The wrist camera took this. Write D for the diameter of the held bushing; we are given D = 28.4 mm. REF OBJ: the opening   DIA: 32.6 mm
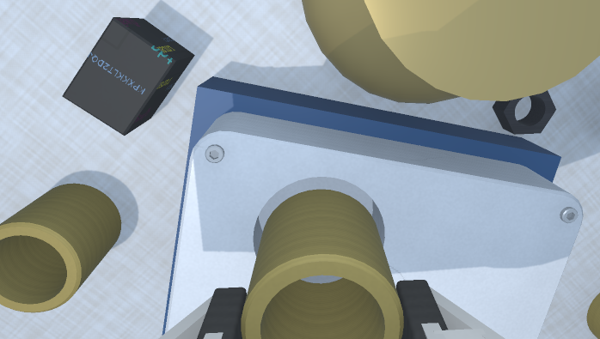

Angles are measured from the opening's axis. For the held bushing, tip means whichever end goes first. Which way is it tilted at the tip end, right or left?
right
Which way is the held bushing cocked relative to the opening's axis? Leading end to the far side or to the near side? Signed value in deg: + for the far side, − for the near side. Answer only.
1
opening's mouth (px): (319, 238)
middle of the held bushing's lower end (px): (320, 244)
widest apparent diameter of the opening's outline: 132 px
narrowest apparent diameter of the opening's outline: 118 px
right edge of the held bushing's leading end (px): (378, 237)
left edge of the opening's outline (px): (254, 248)
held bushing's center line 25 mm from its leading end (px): (322, 312)
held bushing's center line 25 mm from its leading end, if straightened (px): (329, 313)
